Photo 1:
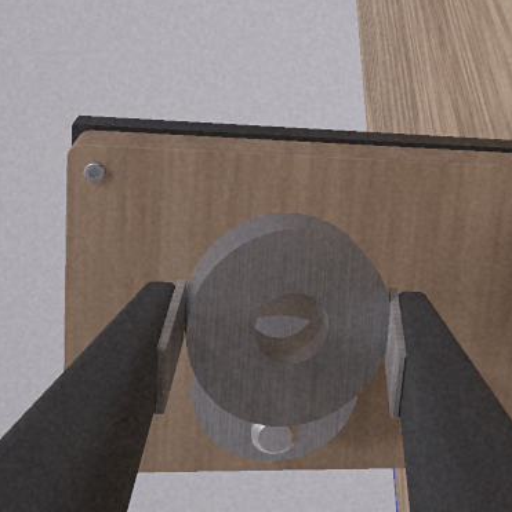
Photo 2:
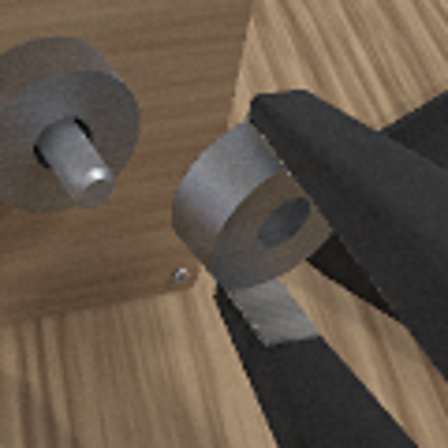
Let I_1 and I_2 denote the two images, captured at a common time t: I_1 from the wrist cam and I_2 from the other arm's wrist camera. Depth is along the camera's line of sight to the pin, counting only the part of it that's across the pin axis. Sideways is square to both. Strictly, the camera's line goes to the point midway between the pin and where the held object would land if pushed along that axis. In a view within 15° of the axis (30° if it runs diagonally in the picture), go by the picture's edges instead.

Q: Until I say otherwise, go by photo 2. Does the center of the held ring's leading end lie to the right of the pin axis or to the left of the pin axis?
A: Right
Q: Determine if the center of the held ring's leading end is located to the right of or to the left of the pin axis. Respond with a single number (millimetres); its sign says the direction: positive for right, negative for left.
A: 24
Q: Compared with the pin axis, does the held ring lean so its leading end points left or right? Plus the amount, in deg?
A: Left, 3°
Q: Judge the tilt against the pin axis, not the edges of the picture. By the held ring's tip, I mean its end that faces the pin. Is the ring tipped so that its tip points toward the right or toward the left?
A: Its tip points toward the left.
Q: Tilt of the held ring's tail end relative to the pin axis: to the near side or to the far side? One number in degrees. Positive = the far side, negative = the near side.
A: 11
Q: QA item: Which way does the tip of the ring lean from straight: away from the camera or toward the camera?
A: The tip leans 11° toward the camera.
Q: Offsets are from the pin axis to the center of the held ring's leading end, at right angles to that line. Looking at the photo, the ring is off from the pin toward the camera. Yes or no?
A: No
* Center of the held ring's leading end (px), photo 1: [282, 304]
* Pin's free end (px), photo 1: [275, 437]
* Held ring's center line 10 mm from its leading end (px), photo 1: [289, 322]
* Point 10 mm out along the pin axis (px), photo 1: [274, 470]
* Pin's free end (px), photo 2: [97, 192]
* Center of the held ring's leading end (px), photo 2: [242, 178]
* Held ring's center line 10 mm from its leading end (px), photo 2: [273, 211]
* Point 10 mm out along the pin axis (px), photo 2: [119, 224]
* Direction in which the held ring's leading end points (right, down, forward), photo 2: [-0.50, -0.62, 0.60]
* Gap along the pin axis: 4 mm
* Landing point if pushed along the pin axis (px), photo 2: [234, 168]
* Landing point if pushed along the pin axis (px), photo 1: [282, 295]
